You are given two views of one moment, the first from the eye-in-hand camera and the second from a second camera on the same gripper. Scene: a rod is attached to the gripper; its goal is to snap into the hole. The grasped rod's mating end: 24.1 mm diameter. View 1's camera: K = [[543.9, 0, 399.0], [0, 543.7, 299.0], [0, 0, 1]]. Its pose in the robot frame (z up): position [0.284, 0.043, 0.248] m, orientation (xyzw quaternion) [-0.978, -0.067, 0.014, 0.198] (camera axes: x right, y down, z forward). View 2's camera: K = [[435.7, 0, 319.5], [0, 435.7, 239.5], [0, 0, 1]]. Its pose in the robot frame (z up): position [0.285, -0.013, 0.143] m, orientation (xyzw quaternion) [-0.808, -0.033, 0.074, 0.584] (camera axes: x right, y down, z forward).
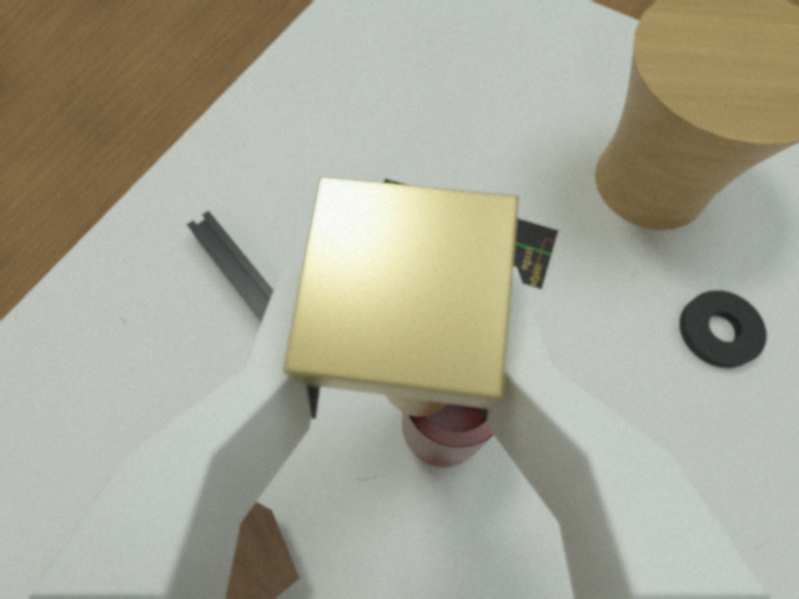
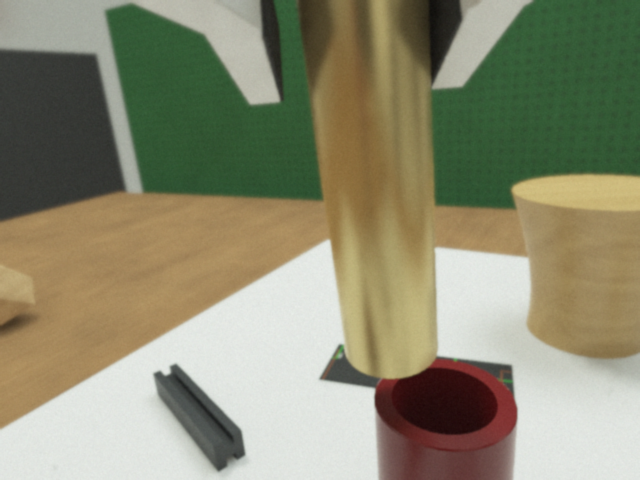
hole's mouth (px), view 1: [456, 391]
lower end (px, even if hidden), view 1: [419, 378]
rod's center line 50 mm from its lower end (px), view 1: [414, 348]
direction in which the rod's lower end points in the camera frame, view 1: [0.06, 0.28, 0.96]
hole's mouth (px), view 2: [442, 397]
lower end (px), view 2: [391, 351]
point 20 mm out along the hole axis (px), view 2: [443, 332]
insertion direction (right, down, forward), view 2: [0.08, 0.95, 0.31]
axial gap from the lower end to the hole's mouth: 15 mm
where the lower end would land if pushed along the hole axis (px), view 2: [392, 398]
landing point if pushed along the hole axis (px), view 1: [417, 389]
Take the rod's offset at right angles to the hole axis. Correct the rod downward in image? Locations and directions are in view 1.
Yes
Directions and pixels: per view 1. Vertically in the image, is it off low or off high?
High
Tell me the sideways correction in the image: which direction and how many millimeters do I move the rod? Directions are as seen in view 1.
Right, 13 mm
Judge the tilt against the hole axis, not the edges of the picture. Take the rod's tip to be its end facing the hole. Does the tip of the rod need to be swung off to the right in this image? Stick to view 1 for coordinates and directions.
No.
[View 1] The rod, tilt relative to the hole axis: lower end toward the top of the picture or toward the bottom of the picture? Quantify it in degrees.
up, 7°
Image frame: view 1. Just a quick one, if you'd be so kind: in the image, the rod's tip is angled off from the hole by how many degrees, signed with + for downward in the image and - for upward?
-7°
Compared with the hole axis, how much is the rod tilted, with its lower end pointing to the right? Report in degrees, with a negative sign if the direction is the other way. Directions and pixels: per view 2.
2
